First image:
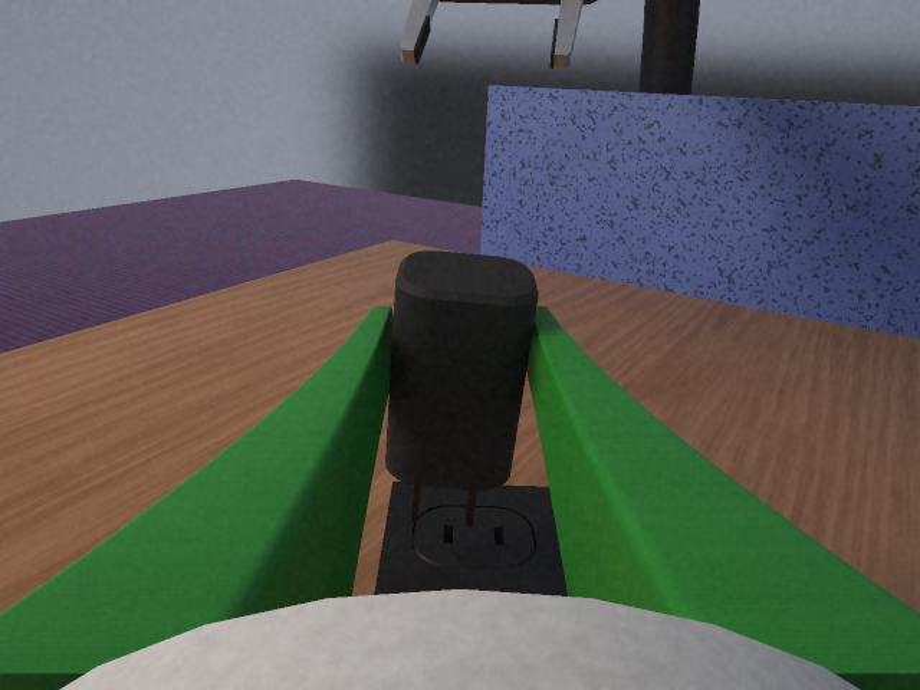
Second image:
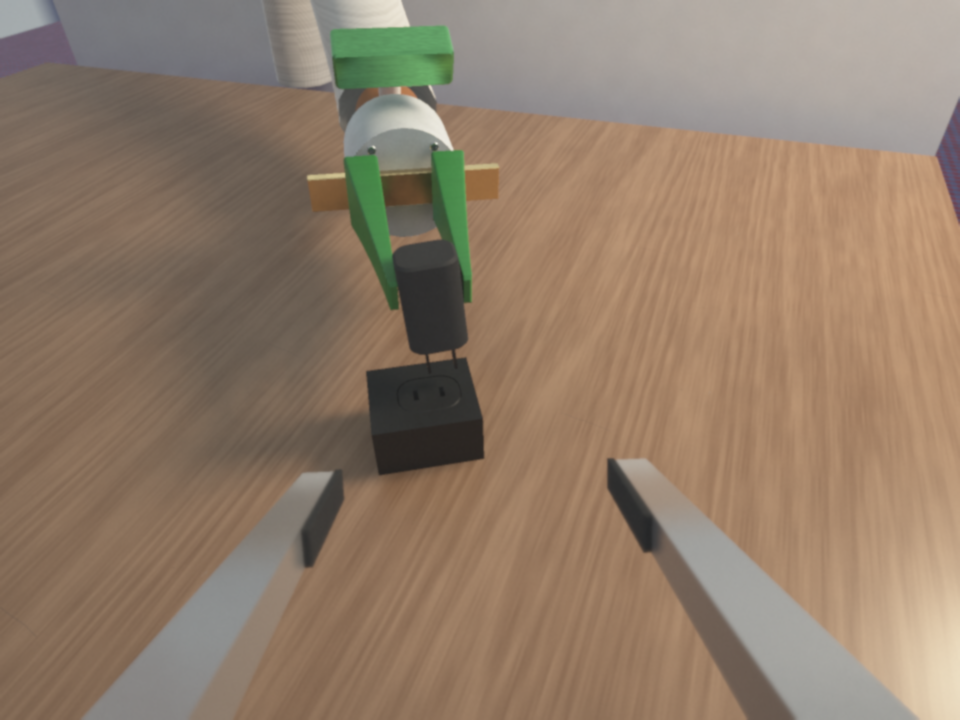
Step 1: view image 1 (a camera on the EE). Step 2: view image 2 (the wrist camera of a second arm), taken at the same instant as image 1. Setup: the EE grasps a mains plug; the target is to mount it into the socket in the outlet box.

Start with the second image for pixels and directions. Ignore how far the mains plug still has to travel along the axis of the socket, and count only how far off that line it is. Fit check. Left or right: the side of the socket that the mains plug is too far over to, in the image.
Right

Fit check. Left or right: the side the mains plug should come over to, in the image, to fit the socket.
Left

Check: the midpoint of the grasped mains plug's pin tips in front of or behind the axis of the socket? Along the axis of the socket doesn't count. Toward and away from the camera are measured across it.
Behind

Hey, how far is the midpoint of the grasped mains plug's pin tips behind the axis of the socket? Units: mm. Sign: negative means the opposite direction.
6.5

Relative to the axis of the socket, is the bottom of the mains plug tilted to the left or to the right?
Right

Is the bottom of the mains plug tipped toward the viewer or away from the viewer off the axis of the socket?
Toward

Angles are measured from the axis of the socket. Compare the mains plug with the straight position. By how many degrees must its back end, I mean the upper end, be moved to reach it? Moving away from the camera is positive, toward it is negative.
-4°

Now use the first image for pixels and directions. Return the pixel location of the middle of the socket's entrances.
(473, 534)

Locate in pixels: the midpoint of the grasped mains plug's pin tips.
(442, 515)

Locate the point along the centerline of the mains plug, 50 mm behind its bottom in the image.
(462, 323)

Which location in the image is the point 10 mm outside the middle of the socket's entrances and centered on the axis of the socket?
(475, 501)

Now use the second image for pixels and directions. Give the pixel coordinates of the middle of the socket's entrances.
(428, 393)

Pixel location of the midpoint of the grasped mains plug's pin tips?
(442, 367)

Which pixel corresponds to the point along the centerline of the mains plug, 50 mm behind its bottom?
(427, 276)

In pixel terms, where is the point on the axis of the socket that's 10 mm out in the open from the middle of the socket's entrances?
(427, 377)

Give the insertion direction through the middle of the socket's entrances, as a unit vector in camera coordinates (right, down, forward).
[0.02, 0.77, 0.64]

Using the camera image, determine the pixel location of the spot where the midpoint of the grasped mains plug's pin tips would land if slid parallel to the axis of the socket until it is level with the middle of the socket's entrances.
(443, 383)

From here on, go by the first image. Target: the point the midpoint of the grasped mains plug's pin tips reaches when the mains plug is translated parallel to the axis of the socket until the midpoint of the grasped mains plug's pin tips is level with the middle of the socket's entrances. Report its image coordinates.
(440, 549)
